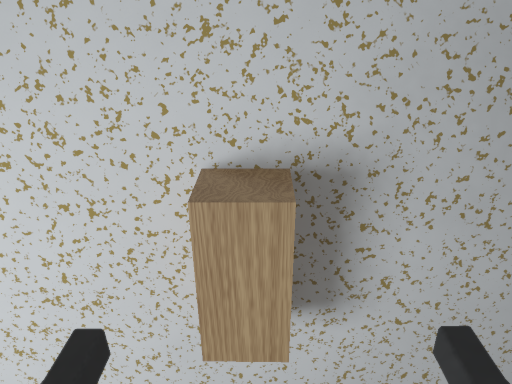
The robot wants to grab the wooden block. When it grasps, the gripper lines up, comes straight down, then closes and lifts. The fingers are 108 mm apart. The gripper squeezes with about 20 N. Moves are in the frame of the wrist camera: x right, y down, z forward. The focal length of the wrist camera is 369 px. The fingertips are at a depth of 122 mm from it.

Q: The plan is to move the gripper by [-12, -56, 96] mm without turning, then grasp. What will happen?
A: It's held firmly, and lifts cleanly.

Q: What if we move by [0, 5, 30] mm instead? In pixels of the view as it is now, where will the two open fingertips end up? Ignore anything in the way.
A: [137, 323] and [398, 321]

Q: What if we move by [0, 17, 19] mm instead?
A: [128, 366] and [409, 365]
